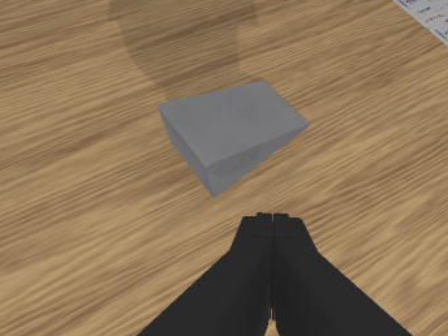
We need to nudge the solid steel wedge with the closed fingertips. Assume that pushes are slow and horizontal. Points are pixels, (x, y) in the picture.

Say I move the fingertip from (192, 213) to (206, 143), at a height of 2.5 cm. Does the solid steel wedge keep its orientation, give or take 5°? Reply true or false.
true
